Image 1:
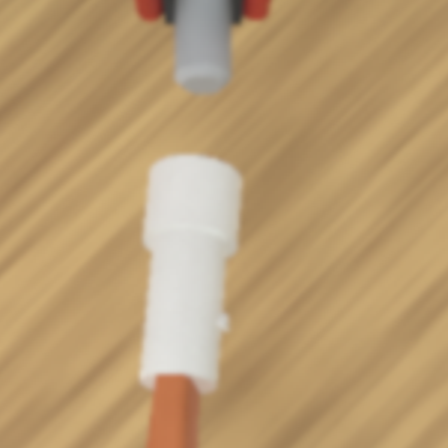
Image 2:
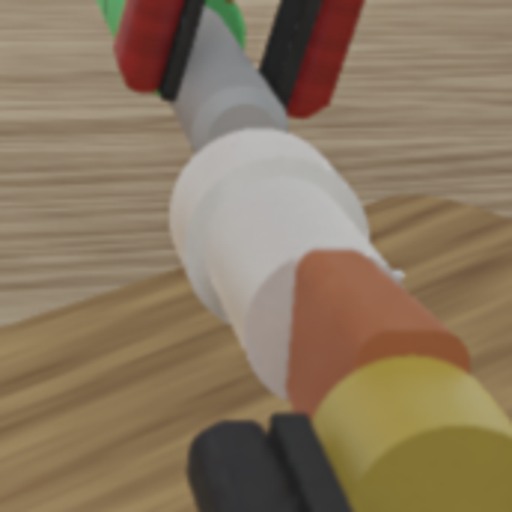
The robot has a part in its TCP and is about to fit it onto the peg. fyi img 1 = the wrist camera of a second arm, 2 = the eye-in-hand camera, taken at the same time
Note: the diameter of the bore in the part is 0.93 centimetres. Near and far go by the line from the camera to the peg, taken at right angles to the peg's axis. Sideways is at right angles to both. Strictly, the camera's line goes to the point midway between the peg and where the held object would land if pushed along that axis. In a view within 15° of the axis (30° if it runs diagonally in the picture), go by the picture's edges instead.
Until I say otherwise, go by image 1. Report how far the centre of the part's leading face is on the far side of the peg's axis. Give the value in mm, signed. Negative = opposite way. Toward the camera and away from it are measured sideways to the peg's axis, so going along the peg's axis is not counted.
2.2
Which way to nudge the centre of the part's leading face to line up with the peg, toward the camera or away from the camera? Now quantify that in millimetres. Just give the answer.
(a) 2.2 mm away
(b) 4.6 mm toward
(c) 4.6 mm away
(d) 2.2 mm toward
d
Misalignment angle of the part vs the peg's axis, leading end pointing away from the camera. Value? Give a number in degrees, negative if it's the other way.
6
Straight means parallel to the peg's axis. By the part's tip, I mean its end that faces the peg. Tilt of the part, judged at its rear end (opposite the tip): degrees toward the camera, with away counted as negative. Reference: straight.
6°
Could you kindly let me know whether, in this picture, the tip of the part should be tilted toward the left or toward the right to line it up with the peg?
The tip should be tilted toward the left.
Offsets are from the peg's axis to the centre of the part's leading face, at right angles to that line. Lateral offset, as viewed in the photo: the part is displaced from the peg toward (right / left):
Left
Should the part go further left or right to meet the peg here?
right
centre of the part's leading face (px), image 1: (195,176)
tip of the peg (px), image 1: (202,85)
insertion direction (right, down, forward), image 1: [-0.01, -0.98, 0.17]
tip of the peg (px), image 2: (242,137)
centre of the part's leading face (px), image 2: (254,212)
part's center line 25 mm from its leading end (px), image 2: (307,296)
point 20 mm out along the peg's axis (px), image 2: (289,215)
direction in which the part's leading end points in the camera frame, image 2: [0.03, -0.30, 0.95]
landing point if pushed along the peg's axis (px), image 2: (225,159)
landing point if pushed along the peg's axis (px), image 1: (196,91)
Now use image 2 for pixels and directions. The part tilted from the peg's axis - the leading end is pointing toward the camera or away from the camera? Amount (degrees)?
7° away
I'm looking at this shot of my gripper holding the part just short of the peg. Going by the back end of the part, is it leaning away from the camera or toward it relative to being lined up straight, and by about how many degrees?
Toward the camera, 7°
